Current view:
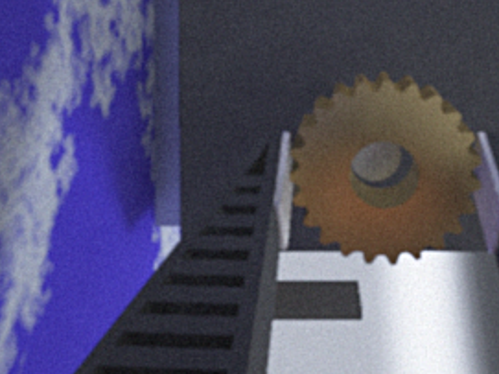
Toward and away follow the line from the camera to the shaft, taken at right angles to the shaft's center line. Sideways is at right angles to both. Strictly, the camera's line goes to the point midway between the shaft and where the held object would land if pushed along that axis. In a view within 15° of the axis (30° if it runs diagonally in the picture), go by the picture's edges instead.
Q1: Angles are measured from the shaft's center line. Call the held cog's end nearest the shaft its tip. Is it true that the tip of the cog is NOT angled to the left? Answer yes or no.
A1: yes
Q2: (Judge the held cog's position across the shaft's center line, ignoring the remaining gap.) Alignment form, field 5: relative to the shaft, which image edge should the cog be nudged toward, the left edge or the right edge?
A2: Left edge
